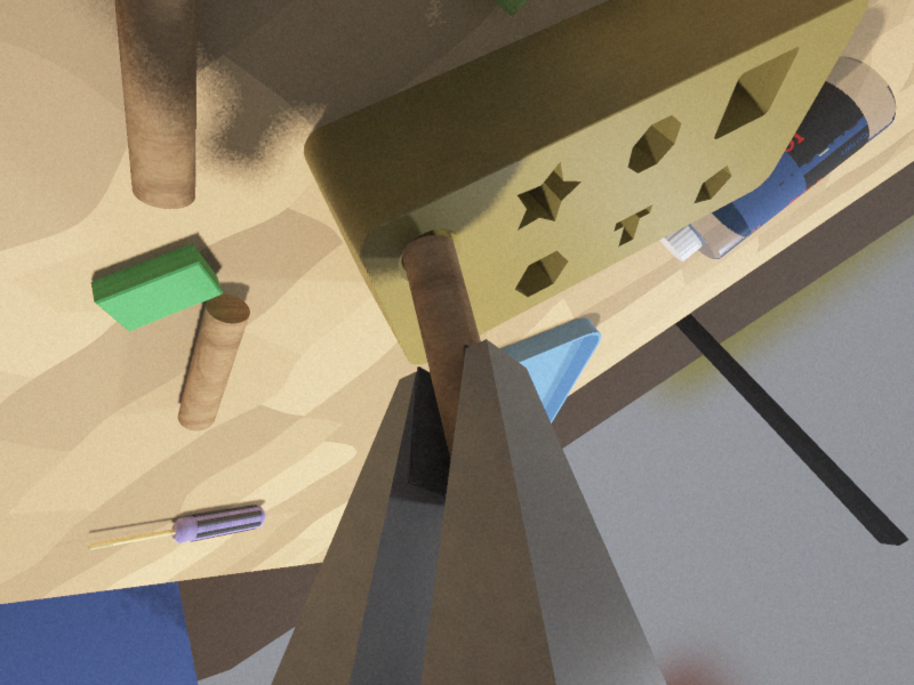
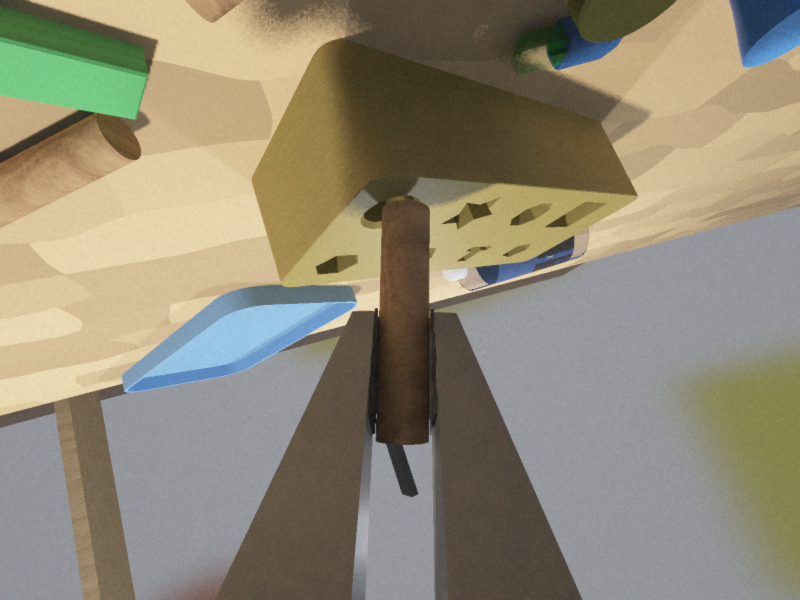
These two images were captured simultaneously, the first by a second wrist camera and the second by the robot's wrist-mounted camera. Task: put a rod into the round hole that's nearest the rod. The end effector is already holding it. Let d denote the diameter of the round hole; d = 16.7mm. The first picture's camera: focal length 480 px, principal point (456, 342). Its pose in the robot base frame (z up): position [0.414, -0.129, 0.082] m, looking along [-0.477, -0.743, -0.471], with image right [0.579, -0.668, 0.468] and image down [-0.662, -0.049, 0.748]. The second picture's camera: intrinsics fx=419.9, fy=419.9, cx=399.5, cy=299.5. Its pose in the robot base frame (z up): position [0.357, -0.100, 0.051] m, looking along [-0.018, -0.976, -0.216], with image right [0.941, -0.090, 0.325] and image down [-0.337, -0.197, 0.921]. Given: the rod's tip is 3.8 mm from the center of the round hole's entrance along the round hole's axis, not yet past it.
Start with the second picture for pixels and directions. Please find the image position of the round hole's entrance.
(390, 213)
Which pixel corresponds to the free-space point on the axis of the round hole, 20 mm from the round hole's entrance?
(411, 270)
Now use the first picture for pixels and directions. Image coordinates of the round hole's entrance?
(430, 256)
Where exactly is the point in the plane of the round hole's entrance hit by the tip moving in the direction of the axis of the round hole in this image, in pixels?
(421, 240)
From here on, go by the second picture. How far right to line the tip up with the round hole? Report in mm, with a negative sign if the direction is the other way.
-4.7
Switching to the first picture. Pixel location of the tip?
(428, 249)
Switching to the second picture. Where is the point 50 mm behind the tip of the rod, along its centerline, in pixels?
(403, 380)
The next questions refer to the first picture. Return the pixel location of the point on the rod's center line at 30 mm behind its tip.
(455, 354)
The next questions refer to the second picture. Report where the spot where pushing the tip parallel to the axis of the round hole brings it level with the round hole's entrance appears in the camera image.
(401, 199)
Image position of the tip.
(405, 210)
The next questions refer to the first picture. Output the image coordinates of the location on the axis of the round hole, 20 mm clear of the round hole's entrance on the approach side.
(463, 306)
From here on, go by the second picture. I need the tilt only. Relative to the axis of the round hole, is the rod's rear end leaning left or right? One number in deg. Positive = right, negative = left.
-20
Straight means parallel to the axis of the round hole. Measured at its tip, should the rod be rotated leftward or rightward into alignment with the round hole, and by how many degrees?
Leftward, 20°
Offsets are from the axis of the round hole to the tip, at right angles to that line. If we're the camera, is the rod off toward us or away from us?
toward us
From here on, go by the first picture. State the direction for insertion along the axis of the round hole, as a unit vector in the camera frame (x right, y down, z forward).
[-0.47, -0.75, 0.47]
